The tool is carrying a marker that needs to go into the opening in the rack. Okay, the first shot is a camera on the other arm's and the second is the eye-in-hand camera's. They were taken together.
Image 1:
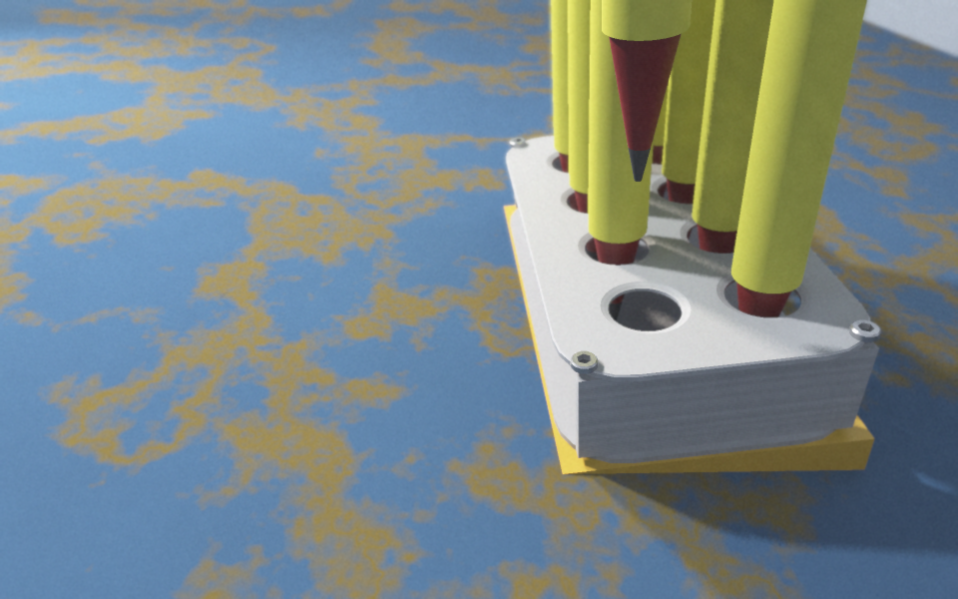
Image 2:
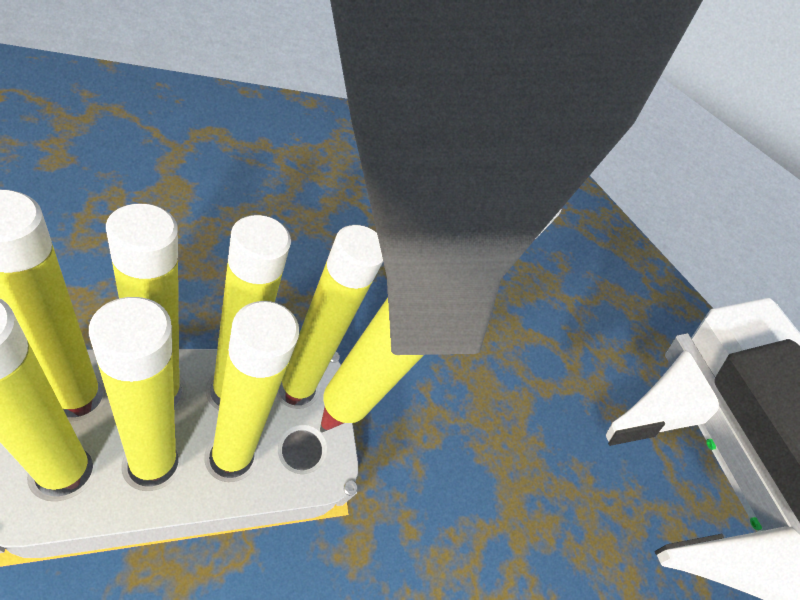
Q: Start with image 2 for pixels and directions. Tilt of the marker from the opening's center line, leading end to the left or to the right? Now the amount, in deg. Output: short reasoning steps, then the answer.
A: Leading end at [321, 430]
50 mm back along its center line: [364, 378]
If it were straight, that would be at [358, 375]
The difference has a component of 6.3 px to the right
At about 3.17 px/mm, that's 6.3 / 3.17 = 2.0 mm
Its back end leans asin(2.0 / 50) = 2° that way, so its leading end points to the left
Answer: 2° left

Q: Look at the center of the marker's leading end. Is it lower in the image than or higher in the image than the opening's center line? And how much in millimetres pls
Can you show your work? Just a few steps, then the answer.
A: Leading end at [321, 430], opening at [302, 448]
Gap along the axis ≈ 35.2 mm
Pushed straight in, it lands at [304, 457]
Its miss has a component of 8.1 px toward the bottom of the picture
Scale that way ≈ 2.26 px/mm
Offset = 8.1 / 2.26 = 3.6 mm
Answer: 3.6 mm lower

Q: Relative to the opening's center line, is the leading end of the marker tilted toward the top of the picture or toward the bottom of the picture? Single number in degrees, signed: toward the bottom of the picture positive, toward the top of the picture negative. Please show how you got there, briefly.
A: Leading end at [321, 430]
50 mm back along its center line: [364, 378]
If it were straight, that would be at [358, 375]
The difference has a component of 1.9 px toward the bottom of the picture
At about 2.96 px/mm, that's 1.9 / 2.96 = 0.6 mm
Its back end leans asin(0.6 / 50) = 1° that way, so its leading end points toward the top of the picture
Answer: -1
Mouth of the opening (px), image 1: [644, 306]
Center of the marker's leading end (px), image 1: [637, 180]
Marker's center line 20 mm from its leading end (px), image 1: [642, 91]
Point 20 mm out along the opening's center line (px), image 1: [650, 237]
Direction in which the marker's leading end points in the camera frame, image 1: [0.10, 0.79, 0.61]
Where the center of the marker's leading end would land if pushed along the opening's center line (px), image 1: [630, 308]
